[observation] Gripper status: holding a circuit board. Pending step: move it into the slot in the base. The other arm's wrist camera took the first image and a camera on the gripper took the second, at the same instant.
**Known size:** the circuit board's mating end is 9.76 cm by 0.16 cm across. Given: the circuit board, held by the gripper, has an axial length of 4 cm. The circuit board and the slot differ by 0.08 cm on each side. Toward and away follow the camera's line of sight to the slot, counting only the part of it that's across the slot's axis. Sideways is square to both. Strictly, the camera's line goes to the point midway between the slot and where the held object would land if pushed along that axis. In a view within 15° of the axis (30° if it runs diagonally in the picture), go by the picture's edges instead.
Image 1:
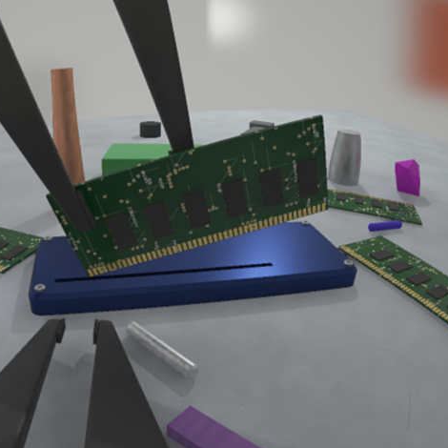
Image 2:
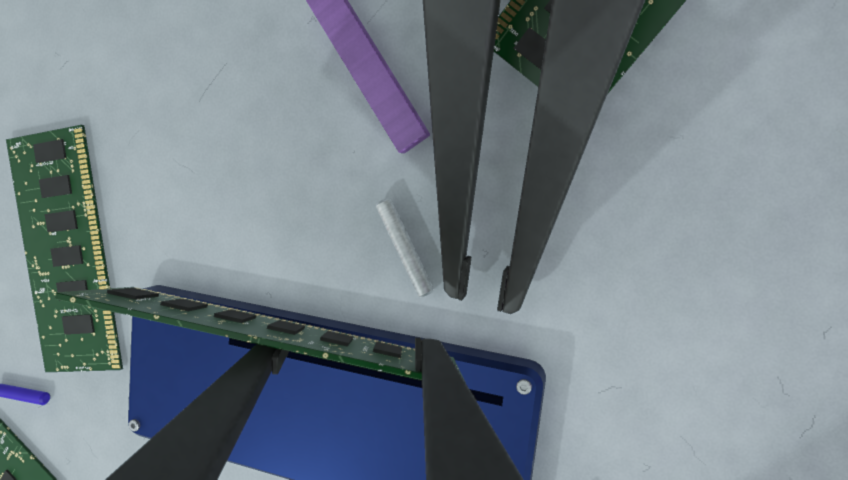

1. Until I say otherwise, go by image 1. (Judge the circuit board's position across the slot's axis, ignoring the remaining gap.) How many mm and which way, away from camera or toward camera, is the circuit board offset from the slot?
15.1 mm toward the camera.
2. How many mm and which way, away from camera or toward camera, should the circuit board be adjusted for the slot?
15.1 mm away from the camera.
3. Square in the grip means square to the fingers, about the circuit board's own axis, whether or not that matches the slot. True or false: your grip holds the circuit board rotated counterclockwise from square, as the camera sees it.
False
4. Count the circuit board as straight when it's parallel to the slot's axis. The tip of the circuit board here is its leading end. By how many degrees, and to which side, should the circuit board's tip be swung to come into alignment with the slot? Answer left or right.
15 degrees, left
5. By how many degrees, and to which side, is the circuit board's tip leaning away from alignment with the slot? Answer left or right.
15 degrees, right
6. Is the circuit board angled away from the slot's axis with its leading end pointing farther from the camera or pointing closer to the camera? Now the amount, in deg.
Farther, 15°
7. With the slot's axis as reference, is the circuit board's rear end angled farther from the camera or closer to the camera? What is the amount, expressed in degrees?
Closer, 15°
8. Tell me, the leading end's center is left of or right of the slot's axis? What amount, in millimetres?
Right, 16.2 mm
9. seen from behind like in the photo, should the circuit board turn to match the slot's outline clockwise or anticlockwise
anticlockwise
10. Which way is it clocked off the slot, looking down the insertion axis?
Clockwise
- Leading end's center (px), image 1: (208, 242)
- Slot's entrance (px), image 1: (168, 272)
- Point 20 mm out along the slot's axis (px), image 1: (168, 231)
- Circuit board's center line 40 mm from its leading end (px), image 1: (184, 152)
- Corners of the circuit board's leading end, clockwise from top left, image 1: (94, 273), (320, 209), (322, 211), (94, 275)
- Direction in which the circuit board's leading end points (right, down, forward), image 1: [0.31, 0.72, 0.62]
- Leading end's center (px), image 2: (293, 324)
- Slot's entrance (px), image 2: (356, 368)
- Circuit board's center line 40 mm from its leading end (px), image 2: (261, 341)
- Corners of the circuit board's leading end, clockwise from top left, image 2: (141, 288), (445, 355), (443, 360), (140, 293)
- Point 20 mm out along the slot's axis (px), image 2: (329, 388)
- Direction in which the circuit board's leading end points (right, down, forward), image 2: [-0.03, 0.04, 1.00]
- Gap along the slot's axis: 23.0 mm
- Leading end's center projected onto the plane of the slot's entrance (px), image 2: (328, 308)
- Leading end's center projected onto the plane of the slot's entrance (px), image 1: (205, 293)
